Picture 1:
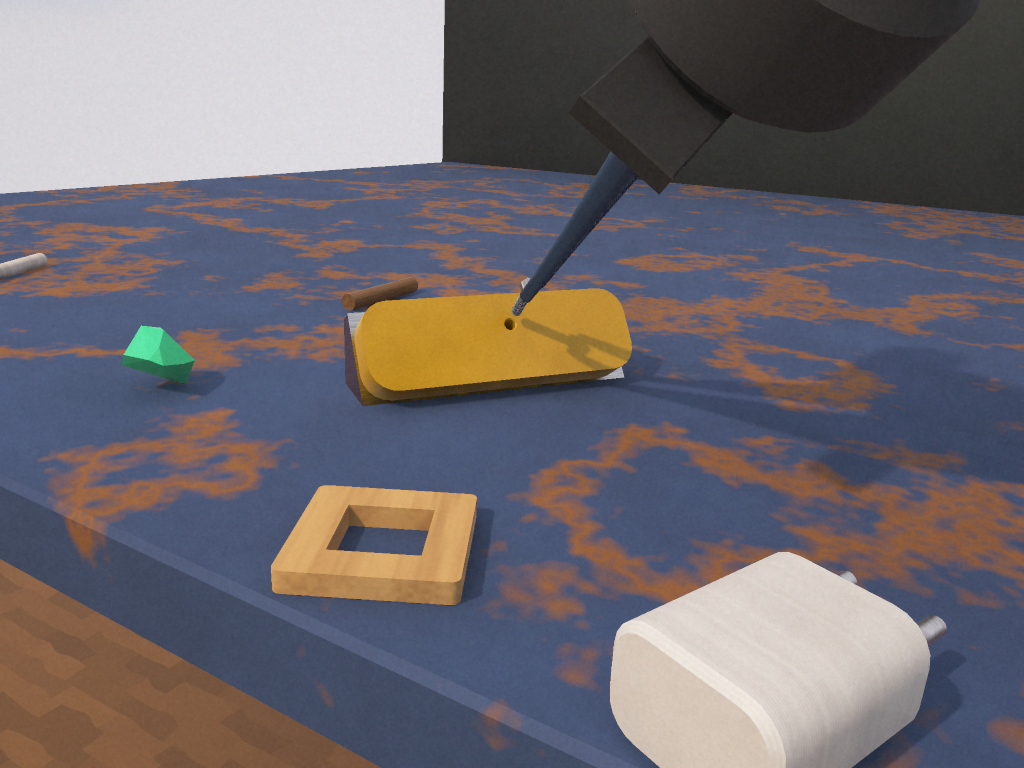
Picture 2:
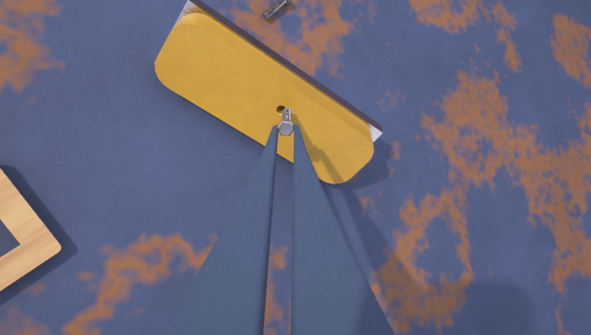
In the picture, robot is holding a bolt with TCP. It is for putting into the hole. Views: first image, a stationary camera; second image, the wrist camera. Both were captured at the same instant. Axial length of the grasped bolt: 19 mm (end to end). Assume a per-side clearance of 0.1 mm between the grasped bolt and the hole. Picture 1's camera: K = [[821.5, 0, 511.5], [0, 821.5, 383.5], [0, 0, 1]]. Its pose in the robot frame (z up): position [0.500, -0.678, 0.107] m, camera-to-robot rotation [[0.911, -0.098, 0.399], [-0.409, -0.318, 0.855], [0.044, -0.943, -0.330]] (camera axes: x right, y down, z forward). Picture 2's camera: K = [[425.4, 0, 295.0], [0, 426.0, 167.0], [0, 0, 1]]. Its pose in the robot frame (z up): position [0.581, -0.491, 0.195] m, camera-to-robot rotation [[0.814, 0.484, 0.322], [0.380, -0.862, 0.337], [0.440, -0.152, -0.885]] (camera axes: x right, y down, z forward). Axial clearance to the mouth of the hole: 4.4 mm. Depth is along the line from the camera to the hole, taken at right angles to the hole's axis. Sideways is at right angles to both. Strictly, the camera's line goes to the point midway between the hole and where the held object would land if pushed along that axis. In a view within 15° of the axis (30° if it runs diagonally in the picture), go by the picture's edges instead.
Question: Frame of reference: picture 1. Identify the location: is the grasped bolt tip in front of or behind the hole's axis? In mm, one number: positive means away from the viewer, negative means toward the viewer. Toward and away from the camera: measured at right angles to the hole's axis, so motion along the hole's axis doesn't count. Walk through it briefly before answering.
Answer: Picture 1: tip at (516, 311), hole at (510, 324)
Picture 2: tip at (286, 111), hole at (281, 110)
Let g be the gap along the axis, d the offset away from picture 1's camera, and s the offset downward in picture 1
s ≈ -1.9 mm
In picture 1 it looks 4.8 mm out along the axis: 0.5 g + 0.87 d + 0.01 s = 4.8
In picture 2 it looks 0.2 mm out along the axis: 0.51 g - 0.15 d + 0.85 s = 0.2
Solving: g = 4.4 mm, d = 3.0 mm
So: 3.0
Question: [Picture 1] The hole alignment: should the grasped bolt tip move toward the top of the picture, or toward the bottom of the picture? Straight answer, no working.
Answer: down
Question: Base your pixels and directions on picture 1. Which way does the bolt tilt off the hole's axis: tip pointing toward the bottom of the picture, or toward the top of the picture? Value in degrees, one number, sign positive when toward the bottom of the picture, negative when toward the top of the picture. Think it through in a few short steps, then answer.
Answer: Tip at (516, 311)
10 mm back along its center line: (523, 298)
If it were straight, that would be at (526, 301)
The difference has a component of 4.4 px toward the top of the picture
At about 2.76 px/mm, that's 4.4 / 2.76 = 1.6 mm
Its back end leans asin(1.6 / 10) = 9° that way, so its tip points toward the bottom of the picture
So: 9
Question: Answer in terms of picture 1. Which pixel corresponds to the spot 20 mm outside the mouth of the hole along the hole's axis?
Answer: (530, 304)
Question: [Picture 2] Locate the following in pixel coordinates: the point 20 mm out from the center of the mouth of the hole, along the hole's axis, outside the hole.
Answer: (277, 134)
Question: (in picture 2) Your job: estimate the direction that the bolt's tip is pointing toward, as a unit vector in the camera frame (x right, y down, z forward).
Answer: [0.01, -0.48, 0.88]
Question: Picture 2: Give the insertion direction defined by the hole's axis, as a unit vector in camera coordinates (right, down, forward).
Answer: [0.06, -0.62, 0.79]
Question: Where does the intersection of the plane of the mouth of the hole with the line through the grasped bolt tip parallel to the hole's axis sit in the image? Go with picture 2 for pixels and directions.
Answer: (287, 106)
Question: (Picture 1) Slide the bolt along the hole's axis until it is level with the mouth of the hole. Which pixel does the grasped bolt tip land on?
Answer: (511, 315)
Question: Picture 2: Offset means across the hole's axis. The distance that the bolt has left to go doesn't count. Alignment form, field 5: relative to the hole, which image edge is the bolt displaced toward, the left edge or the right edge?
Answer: Right edge
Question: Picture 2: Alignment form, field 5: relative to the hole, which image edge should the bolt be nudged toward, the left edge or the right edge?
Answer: Left edge
